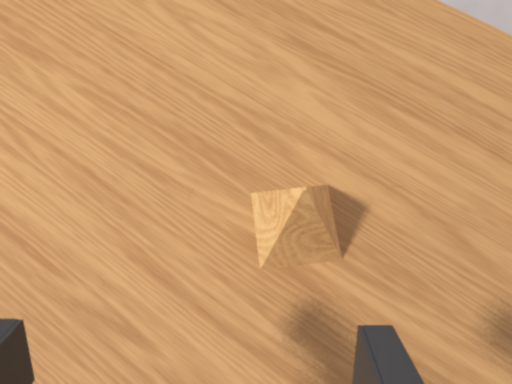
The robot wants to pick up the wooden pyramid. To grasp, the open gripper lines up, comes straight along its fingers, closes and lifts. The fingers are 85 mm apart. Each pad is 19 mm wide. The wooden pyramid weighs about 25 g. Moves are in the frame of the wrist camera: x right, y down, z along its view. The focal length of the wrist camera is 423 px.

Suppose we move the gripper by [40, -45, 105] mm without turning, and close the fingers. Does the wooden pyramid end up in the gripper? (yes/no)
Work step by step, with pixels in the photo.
Open fingertips: [218, 185] and [385, 188]
Their height above the table: 37 mm
Way in: clear.
The fingers overlap it by 22 mm from their tips.
Width at the pads: 21 mm
Once gripped, the pads press on it about 25° from head-on.
Weight: about 25 g
Center of mass: [297, 217]
The pads can hold that.
Answer: yes
